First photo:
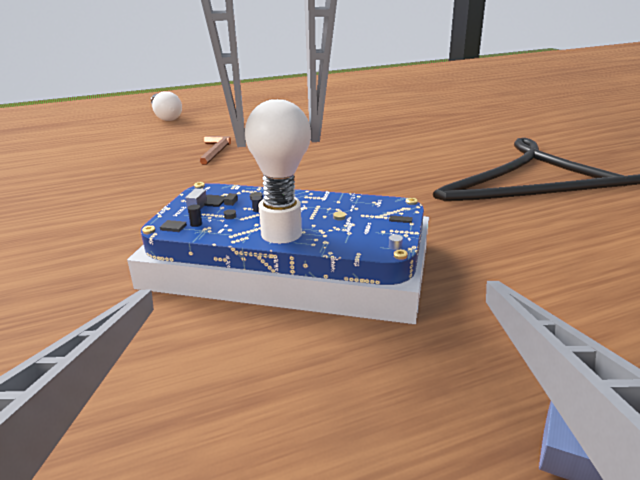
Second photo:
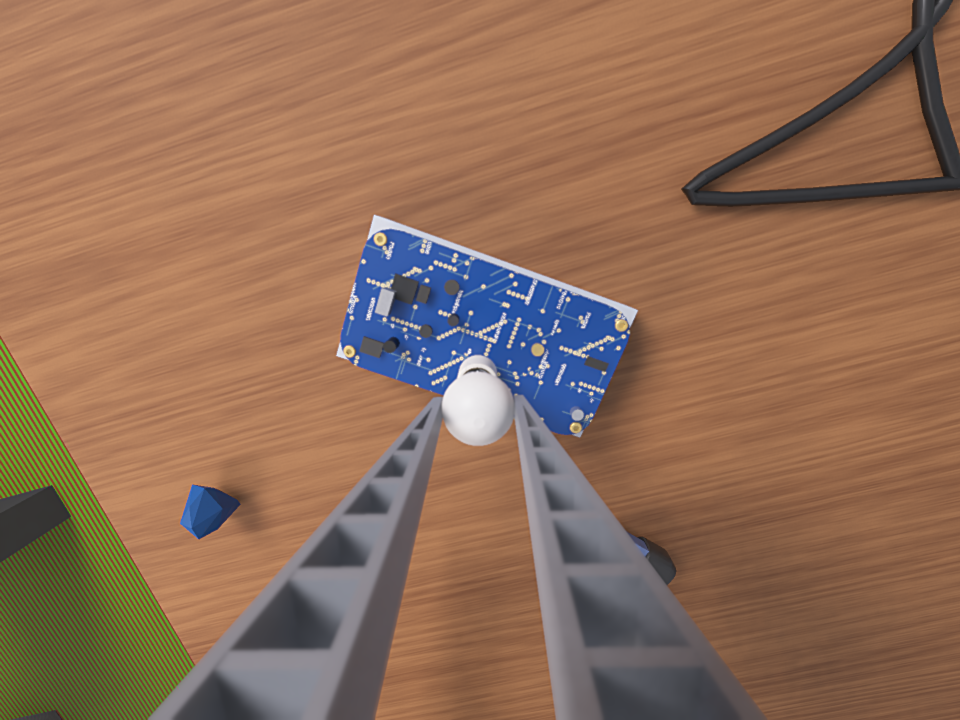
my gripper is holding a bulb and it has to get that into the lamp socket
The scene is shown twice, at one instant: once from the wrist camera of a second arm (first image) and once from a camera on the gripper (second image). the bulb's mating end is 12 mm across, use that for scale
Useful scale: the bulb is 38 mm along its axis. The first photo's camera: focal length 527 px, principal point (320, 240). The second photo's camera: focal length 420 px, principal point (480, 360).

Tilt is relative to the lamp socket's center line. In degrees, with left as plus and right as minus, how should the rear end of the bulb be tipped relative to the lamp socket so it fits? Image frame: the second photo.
+2.3°

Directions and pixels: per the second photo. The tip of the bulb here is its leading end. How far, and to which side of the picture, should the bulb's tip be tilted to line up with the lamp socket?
2.3° to the right
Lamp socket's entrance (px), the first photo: (279, 203)
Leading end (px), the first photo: (279, 201)
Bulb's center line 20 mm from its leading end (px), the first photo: (278, 150)
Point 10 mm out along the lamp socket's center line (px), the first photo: (278, 178)
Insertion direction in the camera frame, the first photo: [0.02, 0.88, 0.48]
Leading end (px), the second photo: (477, 382)
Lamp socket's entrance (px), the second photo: (477, 383)
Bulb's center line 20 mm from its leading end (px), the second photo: (477, 401)
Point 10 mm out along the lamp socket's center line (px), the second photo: (476, 392)
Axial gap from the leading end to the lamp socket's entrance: 0.04 cm
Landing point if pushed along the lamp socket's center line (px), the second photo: (477, 382)
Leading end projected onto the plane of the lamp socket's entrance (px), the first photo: (279, 202)
